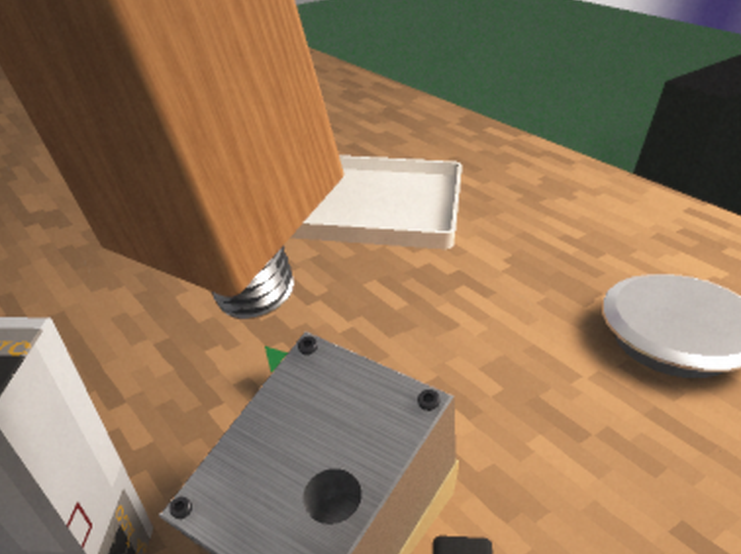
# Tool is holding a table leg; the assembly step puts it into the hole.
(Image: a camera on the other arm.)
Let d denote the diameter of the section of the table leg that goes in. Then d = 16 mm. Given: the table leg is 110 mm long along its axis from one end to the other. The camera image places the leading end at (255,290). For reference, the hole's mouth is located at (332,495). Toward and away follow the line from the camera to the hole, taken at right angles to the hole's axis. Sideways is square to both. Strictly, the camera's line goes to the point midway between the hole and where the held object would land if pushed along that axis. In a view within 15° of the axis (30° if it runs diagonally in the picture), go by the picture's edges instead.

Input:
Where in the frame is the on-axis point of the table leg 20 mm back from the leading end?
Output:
(218,202)
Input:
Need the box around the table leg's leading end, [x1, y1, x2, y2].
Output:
[219, 263, 292, 319]
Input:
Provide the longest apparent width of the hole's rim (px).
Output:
60
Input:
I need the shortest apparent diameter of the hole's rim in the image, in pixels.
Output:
54
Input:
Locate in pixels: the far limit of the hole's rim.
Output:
(320,472)
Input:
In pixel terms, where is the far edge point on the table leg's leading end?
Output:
(244,268)
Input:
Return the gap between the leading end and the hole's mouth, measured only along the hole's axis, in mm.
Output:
69.2
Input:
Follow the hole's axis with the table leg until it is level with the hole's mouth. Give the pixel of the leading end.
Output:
(329,451)
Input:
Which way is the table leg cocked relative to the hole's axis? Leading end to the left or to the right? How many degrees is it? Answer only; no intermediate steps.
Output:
1 degree left
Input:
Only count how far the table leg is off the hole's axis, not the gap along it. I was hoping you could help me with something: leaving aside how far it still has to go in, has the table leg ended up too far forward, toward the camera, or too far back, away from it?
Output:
back
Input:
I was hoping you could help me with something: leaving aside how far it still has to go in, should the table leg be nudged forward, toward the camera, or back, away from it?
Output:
forward
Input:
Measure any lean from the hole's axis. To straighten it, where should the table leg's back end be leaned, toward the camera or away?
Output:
It should be leaned toward the camera.
